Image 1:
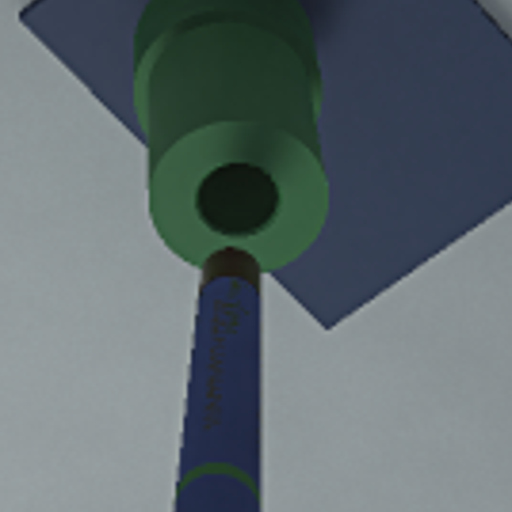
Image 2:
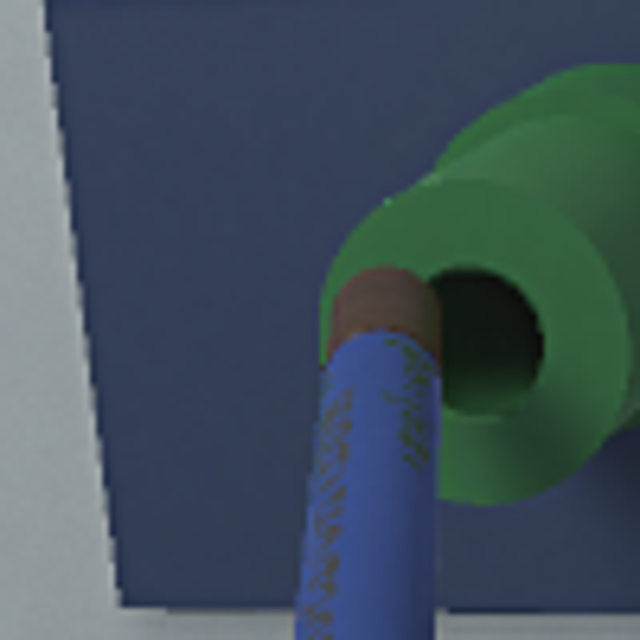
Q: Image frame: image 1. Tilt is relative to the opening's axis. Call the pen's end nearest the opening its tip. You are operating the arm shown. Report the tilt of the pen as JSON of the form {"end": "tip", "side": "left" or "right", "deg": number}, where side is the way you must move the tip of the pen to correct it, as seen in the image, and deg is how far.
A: {"end": "tip", "side": "left", "deg": 2.2}

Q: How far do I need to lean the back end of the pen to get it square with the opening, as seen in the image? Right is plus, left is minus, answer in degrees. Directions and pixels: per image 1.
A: 2.2°

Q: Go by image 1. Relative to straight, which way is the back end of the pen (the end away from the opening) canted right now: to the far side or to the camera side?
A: Camera side

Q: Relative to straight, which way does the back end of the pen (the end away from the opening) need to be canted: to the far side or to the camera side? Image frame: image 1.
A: Far side

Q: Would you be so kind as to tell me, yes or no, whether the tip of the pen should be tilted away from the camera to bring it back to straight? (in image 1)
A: No

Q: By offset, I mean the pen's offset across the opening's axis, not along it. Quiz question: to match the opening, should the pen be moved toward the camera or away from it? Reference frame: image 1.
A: Toward it

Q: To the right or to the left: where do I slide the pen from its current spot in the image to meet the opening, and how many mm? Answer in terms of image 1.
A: To the right, 1.8 mm

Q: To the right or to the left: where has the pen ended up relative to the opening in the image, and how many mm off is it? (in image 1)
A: To the left, 1.8 mm

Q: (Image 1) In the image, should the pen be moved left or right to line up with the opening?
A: Right
